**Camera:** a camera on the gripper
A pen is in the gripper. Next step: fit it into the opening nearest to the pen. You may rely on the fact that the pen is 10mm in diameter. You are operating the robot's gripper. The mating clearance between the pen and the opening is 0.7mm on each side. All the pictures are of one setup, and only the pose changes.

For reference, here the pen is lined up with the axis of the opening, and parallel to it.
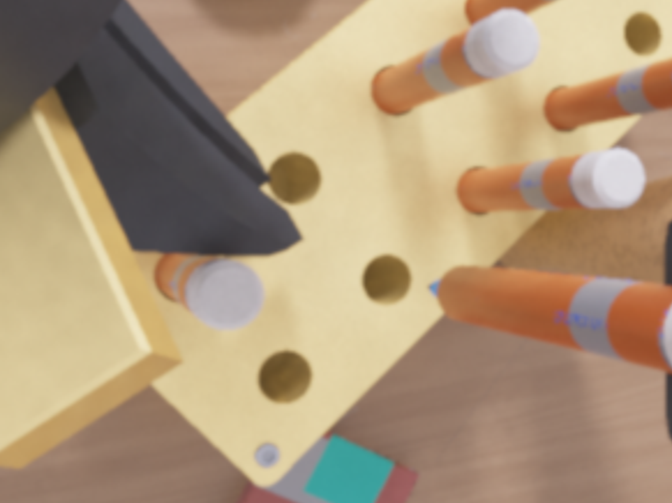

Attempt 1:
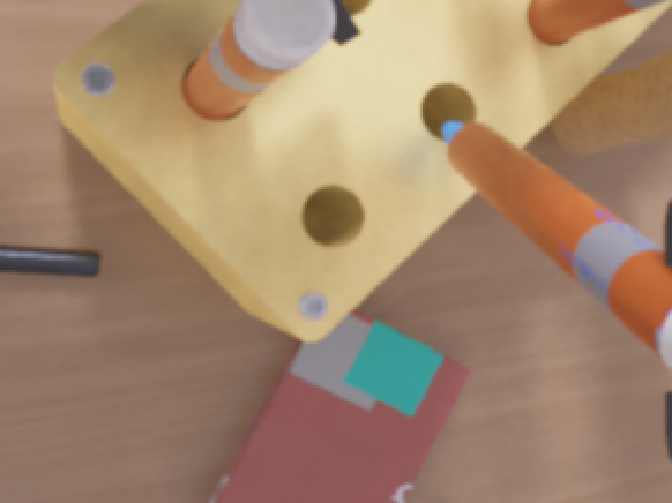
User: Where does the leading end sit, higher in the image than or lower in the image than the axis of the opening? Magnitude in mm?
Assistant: Lower, 1.9 mm
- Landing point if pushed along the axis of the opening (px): [441, 124]
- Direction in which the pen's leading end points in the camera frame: [-0.41, -0.34, 0.85]
